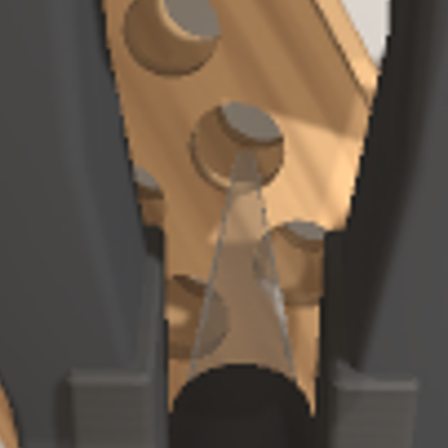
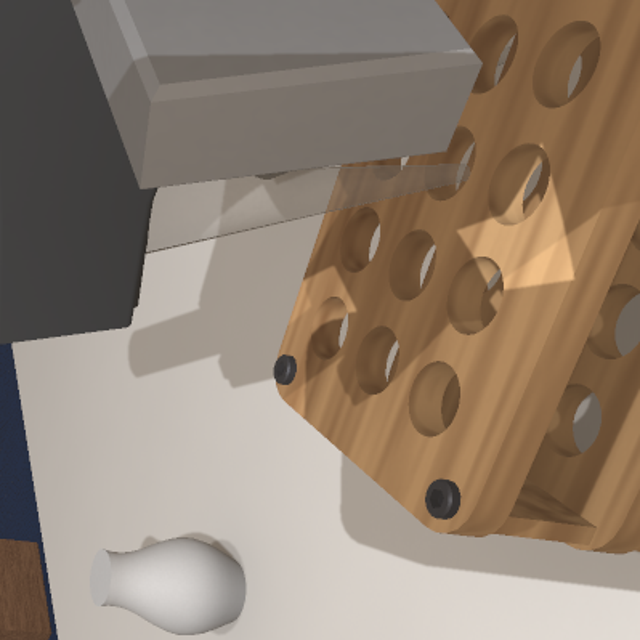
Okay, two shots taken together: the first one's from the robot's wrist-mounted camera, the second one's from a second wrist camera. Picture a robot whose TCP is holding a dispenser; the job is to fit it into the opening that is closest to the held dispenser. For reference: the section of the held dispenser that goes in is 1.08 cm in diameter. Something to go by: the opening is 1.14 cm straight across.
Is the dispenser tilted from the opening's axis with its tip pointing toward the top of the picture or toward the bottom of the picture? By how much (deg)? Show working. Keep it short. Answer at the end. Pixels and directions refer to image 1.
Tip at [245, 157]
30 mm back along its center line: [243, 314]
If it were straight, that would be at [211, 229]
The difference has a component of 87.2 px toward the bottom of the picture
At about 9.8 px/mm, that's 87.2 / 9.8 = 8.9 mm
Its rear end leans asin(8.9 / 30) = 17° that way, so its tip points toward the top of the picture
Final answer: Up, 17 degrees

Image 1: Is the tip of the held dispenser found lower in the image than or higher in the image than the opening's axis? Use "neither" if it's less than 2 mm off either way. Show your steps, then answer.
Tip at [245, 157], opening at [237, 148]
Gap along the axis ≈ 10.3 mm
Pushed straight in, it lands at [254, 138]
Its miss has a component of 11.9 px toward the top of the picture
Scale that way ≈ 8.08 px/mm
Offset = 11.9 / 8.08 = 1.5 mm
Final answer: neither

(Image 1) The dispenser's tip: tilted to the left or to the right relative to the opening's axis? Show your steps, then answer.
Tip at [245, 157]
30 mm back along its center line: [243, 314]
If it were straight, that would be at [211, 229]
The difference has a component of 32.4 px to the right
At about 10.38 px/mm, that's 32.4 / 10.38 = 3.1 mm
Its rear end leans asin(3.1 / 30) = 6° that way, so its tip points to the left
Final answer: Left
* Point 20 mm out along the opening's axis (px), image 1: [215, 190]
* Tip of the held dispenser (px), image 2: [465, 172]
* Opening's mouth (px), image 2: [517, 184]
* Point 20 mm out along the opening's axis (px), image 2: [392, 157]
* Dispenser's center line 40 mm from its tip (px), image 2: [173, 209]
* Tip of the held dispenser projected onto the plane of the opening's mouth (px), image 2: [530, 186]

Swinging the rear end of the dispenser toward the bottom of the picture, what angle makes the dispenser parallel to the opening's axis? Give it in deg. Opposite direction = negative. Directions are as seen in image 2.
-18
